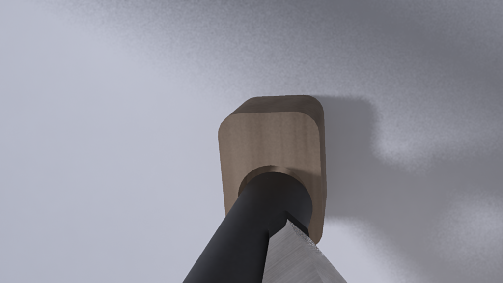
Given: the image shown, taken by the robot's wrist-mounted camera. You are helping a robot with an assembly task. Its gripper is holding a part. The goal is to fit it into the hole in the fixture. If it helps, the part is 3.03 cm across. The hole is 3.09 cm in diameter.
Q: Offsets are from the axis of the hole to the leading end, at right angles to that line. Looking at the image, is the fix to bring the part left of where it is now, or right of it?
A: The fix is to bring it left.
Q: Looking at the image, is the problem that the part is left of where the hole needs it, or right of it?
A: It's right of it.
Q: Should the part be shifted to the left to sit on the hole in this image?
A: Yes
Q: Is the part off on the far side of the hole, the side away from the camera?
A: No
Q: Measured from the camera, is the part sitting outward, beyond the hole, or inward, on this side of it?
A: Inward
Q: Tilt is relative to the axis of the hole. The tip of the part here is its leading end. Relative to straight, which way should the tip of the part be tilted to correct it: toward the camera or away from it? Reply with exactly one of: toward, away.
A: away
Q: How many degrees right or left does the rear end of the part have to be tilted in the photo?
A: 2° right.
